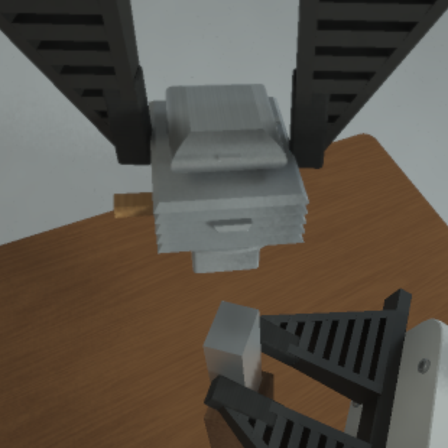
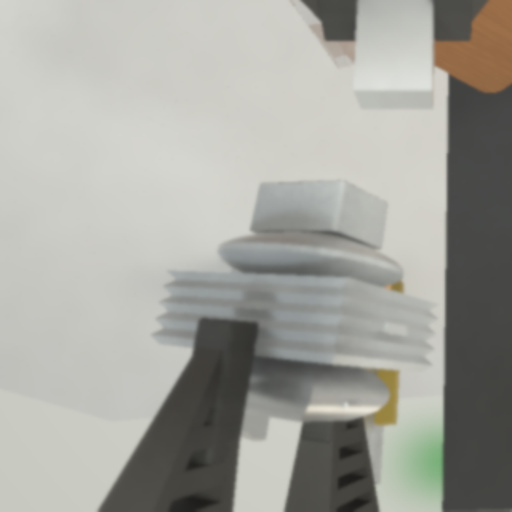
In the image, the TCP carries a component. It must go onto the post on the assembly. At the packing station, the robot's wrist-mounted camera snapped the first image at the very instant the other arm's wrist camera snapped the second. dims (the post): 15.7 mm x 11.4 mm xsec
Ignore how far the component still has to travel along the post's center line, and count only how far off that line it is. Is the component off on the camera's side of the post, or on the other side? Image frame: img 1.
the other side

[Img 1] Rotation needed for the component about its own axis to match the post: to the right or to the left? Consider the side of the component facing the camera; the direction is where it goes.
left

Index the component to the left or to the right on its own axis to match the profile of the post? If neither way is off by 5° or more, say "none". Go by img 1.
left

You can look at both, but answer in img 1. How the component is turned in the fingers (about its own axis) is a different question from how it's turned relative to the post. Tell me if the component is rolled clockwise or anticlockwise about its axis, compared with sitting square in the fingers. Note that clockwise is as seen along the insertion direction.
anticlockwise

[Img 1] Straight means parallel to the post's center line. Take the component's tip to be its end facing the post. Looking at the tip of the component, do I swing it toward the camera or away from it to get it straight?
Away

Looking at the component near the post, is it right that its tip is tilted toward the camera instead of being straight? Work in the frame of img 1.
Yes

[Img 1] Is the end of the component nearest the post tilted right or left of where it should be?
left

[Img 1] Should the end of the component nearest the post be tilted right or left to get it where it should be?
right
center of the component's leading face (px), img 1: (222, 242)
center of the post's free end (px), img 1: (231, 327)
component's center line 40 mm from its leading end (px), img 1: (222, 117)
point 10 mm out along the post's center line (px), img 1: (229, 307)
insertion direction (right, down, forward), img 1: [0.00, 0.62, 0.78]
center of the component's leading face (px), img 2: (325, 193)
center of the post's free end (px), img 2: (395, 100)
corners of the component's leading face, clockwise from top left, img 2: (256, 182), (343, 179), (390, 203), (309, 204)
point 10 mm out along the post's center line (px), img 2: (393, 145)
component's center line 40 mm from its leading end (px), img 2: (288, 398)
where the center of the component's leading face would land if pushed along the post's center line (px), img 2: (330, 110)
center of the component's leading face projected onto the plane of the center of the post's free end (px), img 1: (226, 281)
